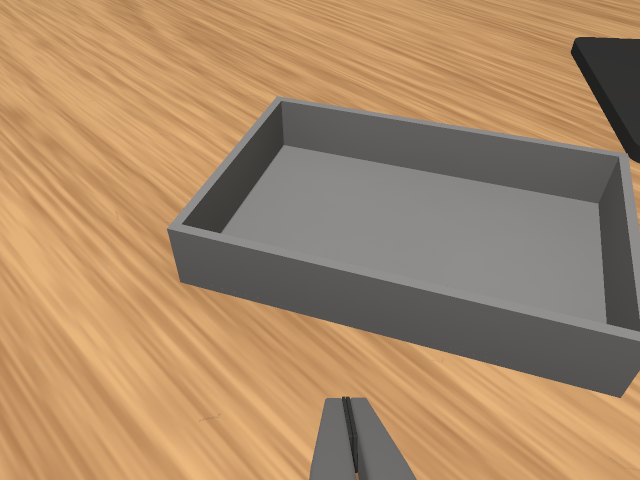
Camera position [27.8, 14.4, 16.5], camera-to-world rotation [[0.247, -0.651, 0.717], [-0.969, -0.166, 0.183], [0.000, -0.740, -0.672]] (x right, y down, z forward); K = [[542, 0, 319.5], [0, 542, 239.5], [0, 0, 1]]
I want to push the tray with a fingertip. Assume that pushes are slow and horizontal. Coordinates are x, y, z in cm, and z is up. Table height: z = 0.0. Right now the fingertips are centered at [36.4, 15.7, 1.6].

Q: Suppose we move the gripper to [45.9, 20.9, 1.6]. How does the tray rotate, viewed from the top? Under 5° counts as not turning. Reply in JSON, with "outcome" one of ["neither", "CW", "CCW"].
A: {"outcome": "CW"}

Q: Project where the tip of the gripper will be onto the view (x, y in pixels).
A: [278, 198]

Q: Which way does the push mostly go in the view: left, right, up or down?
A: up

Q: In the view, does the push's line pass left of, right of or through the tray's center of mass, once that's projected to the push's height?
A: Left of it

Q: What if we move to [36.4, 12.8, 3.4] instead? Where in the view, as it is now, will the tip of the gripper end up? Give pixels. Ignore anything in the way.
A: [453, 401]

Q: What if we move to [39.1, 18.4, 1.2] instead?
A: [287, 331]

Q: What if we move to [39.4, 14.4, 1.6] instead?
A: [402, 340]

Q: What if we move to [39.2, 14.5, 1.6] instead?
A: [401, 345]
